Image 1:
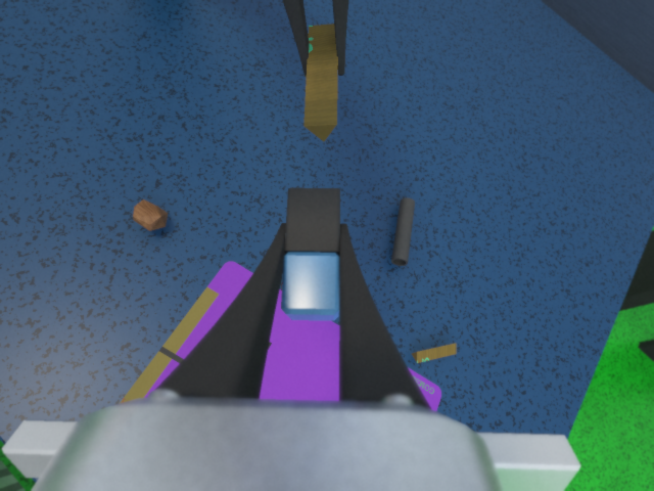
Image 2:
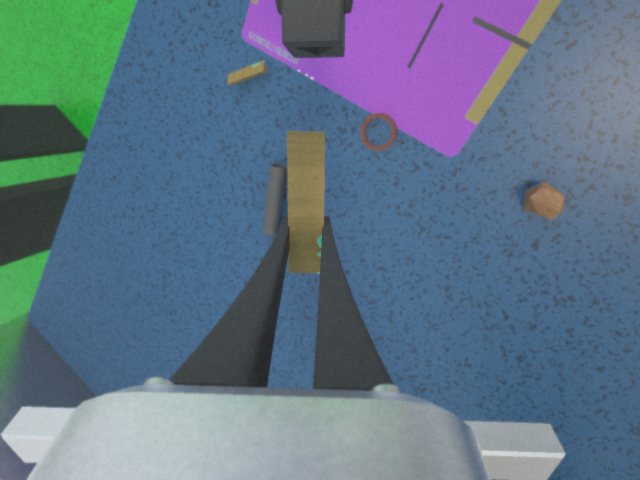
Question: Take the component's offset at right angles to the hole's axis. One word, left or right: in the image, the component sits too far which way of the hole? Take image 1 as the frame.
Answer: right
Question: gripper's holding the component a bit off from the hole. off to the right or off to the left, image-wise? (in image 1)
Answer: to the right
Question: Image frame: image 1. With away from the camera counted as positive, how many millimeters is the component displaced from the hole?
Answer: -5.8 mm
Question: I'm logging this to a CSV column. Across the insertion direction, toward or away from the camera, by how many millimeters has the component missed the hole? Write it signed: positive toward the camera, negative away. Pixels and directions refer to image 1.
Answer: 5.8
